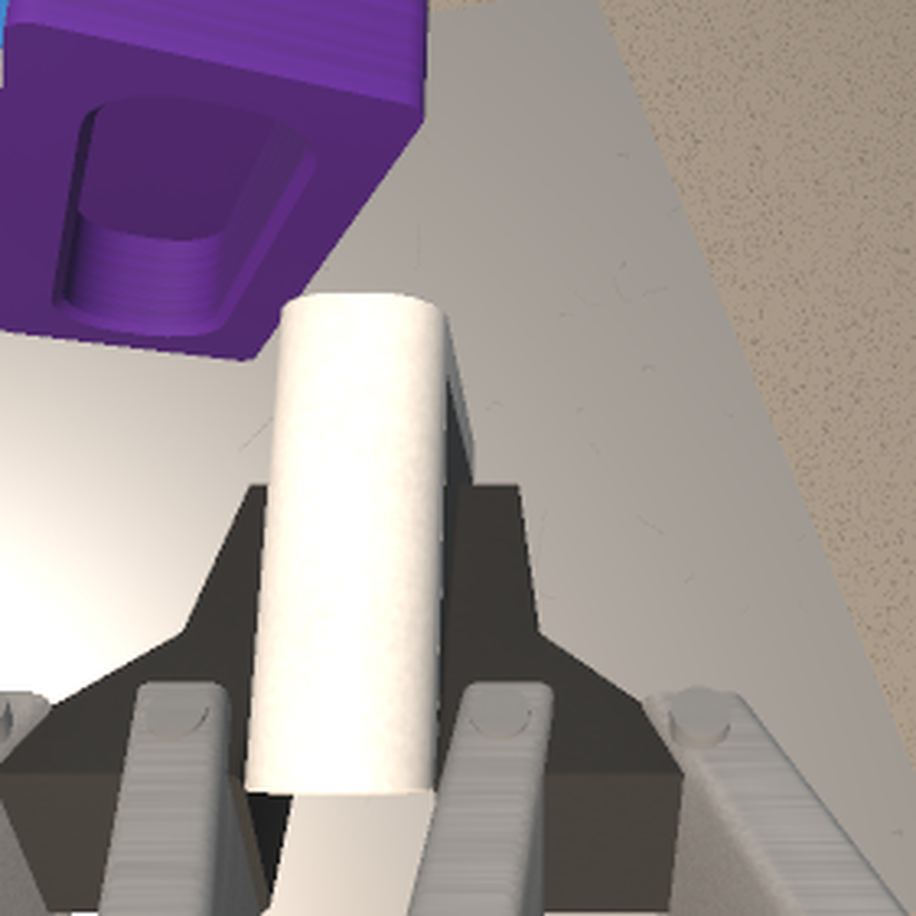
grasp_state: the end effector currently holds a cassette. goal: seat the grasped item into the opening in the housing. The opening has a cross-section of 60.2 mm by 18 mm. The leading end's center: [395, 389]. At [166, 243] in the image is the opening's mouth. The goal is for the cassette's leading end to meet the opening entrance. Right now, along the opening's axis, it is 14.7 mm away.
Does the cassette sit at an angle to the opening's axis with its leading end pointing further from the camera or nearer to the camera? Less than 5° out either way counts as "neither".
neither
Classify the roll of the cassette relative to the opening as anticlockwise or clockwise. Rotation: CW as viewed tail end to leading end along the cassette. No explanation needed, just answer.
Anticlockwise
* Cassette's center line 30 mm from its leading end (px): [381, 689]
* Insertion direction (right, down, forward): [0.00, -0.95, 0.32]
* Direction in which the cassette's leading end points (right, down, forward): [0.00, -0.95, 0.32]
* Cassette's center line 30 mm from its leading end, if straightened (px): [382, 689]
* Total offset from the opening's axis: 24 mm
